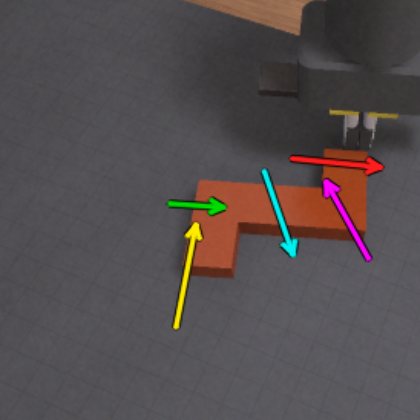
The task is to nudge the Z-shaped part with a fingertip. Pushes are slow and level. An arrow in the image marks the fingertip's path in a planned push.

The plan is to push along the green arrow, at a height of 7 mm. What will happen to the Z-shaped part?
It slides along with almost no turn.
